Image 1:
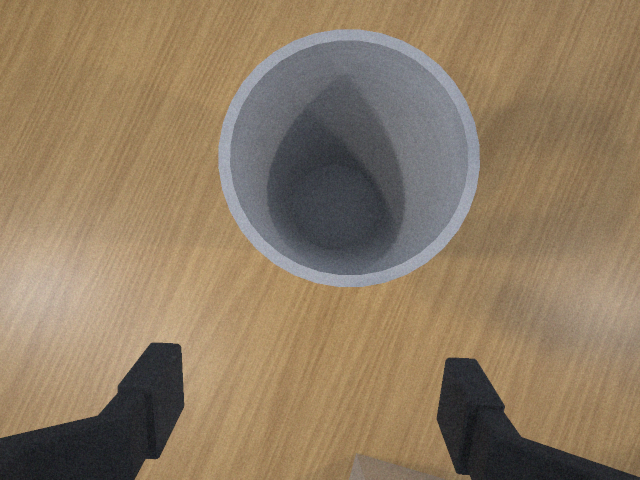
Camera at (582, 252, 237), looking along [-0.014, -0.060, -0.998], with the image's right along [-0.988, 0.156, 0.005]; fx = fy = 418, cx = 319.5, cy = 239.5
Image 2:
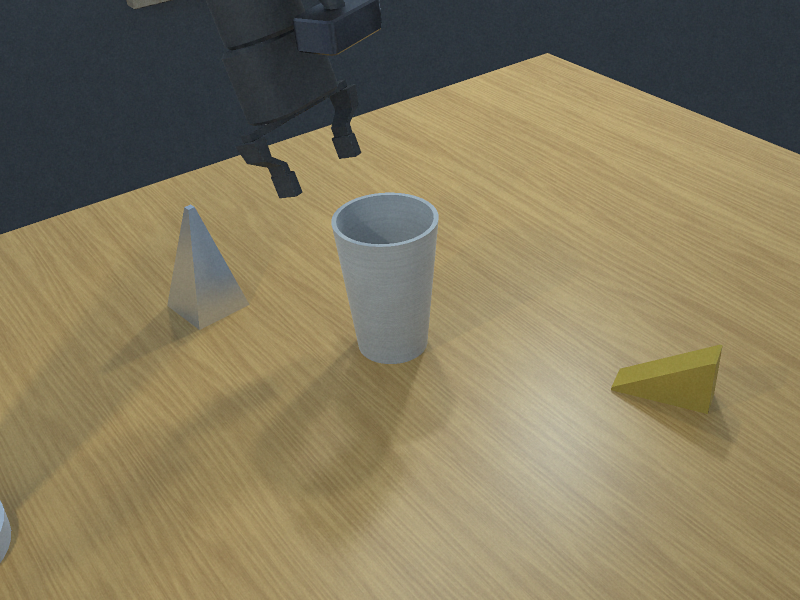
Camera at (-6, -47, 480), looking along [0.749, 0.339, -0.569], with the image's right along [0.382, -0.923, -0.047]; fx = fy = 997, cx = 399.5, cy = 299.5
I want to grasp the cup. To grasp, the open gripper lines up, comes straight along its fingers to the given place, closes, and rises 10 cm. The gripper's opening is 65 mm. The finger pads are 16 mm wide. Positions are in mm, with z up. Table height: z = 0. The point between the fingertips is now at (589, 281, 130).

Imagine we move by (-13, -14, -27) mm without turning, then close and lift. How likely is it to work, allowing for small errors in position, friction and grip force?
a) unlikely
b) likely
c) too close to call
a

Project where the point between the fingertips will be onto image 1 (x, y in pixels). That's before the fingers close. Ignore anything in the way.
(346, 308)

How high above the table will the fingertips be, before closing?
103 mm
